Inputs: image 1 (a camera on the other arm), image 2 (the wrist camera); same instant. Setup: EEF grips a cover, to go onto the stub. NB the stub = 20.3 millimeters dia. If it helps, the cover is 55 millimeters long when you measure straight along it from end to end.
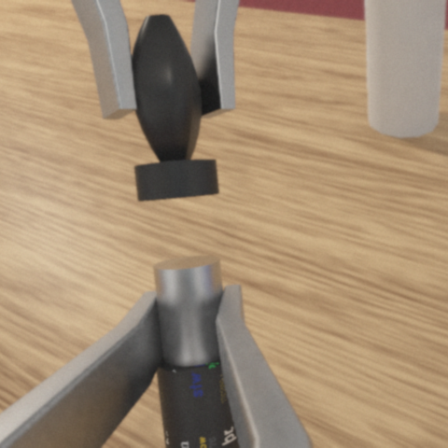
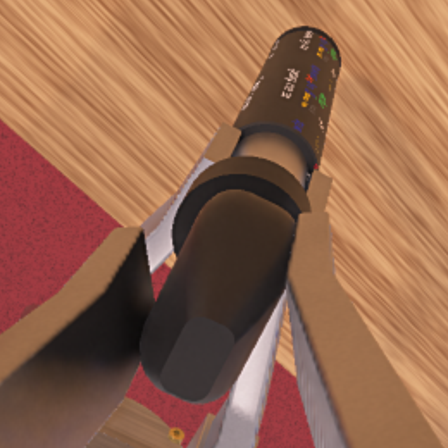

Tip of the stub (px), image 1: (186, 262)
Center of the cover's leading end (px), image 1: (179, 197)
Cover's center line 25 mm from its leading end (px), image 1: (170, 118)
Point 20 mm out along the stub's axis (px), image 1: (179, 196)
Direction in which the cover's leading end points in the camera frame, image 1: [0.09, 0.99, 0.08]
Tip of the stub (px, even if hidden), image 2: (250, 217)
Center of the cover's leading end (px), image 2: (247, 216)
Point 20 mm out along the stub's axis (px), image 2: (236, 258)
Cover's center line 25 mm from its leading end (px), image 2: (228, 270)
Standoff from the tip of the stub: 19.3 mm
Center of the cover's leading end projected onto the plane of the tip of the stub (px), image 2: (260, 180)
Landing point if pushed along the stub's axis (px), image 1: (185, 257)
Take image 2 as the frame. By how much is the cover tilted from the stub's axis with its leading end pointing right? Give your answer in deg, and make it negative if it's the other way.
0
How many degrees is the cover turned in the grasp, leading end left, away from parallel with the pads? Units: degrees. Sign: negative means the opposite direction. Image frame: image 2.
0
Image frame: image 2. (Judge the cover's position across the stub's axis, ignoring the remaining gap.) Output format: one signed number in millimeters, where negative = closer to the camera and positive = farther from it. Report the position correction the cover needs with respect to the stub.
9.1
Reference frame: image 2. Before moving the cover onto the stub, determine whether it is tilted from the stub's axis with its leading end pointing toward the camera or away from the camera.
Away
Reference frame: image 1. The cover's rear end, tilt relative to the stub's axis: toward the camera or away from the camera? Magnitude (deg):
2° away
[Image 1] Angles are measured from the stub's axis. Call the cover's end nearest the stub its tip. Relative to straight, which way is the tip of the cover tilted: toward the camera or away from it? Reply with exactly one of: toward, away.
toward
